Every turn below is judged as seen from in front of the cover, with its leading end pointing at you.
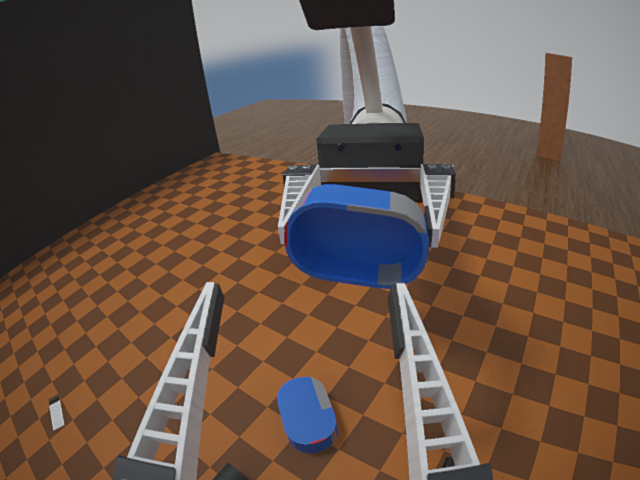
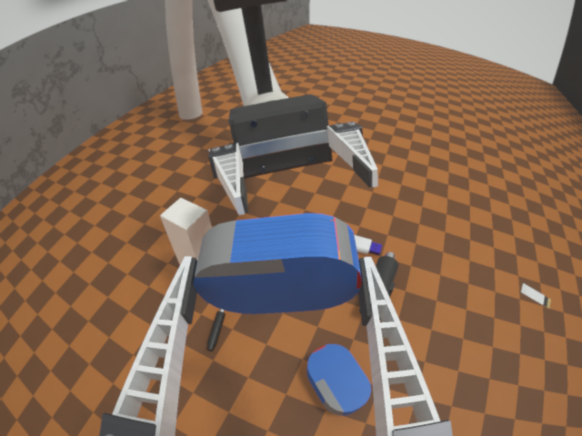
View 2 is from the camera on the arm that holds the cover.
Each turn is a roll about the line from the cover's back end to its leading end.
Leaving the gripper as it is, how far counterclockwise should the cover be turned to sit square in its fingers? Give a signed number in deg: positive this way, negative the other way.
8
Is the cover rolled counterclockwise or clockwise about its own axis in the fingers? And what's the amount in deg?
8° clockwise
